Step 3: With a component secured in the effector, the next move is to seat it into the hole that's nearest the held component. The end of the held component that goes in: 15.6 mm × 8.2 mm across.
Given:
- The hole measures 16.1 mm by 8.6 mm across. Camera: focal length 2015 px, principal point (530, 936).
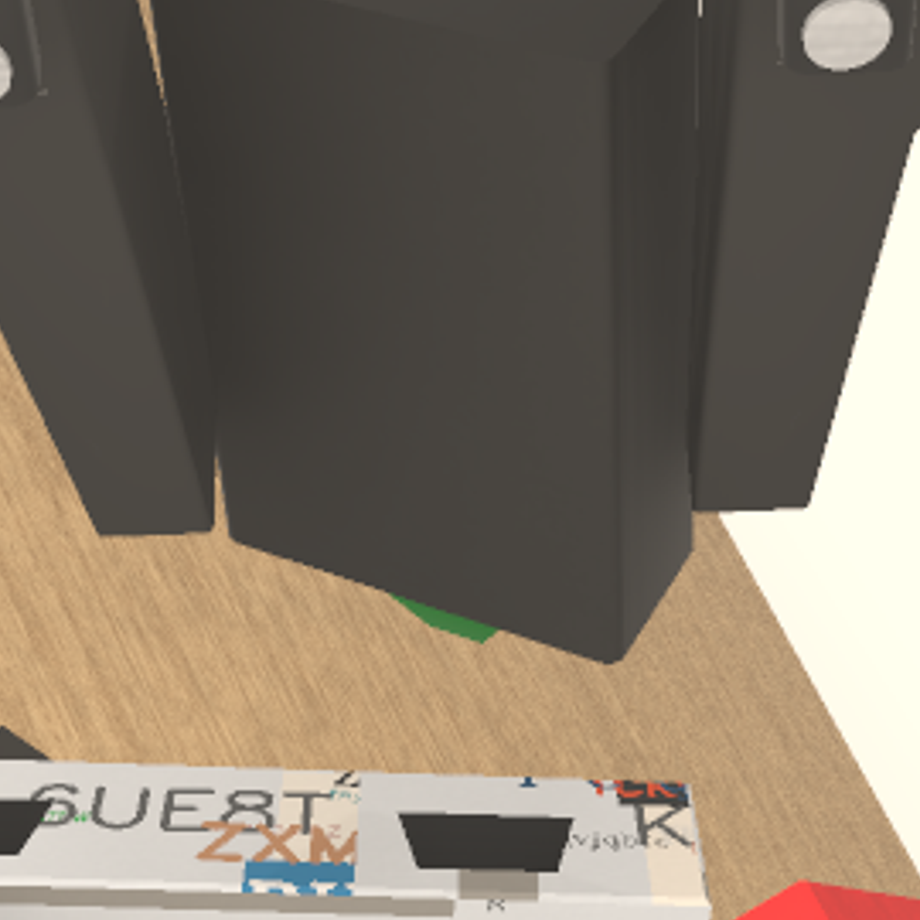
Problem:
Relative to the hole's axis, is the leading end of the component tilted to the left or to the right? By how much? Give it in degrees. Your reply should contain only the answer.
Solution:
right, 5°
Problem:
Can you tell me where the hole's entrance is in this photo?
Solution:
(486, 842)
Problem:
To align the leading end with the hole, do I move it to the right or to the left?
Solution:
right
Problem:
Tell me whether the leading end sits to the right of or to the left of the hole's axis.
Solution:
left
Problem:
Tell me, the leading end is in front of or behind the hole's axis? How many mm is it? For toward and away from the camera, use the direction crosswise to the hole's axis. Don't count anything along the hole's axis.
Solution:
behind, 5.0 mm
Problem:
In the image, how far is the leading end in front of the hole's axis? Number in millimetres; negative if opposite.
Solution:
-5.0
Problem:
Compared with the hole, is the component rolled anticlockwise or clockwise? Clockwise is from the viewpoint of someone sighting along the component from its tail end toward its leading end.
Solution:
clockwise
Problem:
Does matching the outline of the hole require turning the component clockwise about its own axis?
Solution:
no
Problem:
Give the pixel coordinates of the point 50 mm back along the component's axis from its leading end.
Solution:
(426, 65)
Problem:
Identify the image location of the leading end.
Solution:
(465, 621)
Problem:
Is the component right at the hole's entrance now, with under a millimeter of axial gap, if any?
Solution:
no
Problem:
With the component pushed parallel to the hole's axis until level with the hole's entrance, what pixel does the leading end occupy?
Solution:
(455, 808)
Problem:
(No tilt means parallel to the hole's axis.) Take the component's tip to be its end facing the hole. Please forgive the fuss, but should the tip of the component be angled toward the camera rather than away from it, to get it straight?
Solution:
Yes
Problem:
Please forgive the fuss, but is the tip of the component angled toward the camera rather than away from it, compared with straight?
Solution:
No
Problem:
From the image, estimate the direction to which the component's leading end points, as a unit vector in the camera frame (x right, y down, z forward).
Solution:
[0.03, 0.60, 0.80]
